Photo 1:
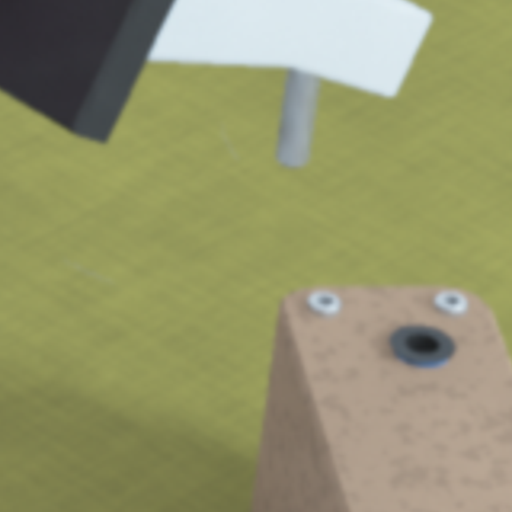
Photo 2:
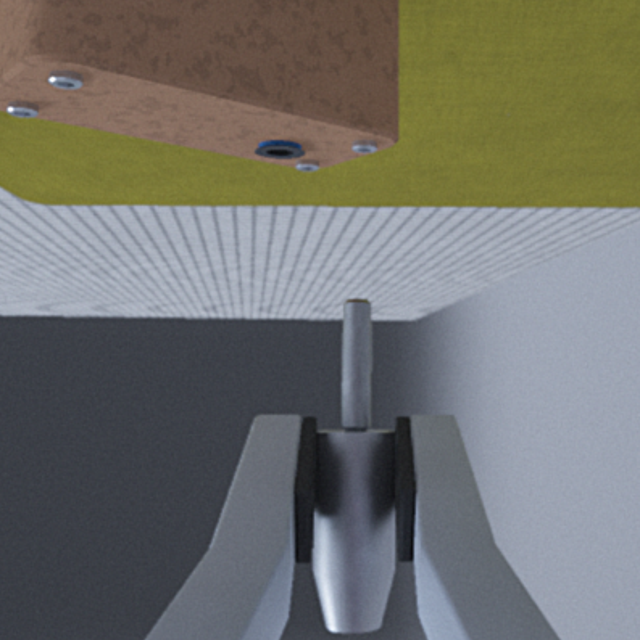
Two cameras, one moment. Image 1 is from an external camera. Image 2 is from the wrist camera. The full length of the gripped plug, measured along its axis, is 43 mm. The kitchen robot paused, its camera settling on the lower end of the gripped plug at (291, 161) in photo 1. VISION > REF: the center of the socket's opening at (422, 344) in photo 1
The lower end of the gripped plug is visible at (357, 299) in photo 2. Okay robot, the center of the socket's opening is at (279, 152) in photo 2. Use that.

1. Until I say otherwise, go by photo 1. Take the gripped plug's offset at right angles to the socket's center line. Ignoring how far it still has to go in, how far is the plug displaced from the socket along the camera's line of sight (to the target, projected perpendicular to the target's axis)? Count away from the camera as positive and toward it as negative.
-3.6 mm
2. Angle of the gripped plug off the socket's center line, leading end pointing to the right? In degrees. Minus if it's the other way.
0
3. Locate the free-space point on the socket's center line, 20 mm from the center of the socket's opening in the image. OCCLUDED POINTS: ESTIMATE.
(444, 206)
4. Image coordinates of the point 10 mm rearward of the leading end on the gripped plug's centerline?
(301, 90)
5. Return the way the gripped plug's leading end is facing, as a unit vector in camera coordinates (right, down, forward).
[-0.09, 0.87, 0.48]
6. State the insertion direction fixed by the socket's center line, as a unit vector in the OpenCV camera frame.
[-0.09, 0.87, 0.48]
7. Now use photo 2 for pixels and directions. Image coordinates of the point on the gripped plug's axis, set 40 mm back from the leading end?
(353, 604)
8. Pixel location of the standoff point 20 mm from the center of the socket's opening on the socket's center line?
(275, 275)
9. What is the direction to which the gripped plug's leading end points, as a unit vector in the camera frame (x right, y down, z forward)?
[0.00, -0.97, 0.22]
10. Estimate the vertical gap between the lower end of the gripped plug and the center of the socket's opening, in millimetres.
25.2 mm
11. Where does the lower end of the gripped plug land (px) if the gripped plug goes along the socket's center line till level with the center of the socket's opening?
(359, 128)
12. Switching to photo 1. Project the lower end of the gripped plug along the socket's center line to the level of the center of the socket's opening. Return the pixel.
(267, 337)
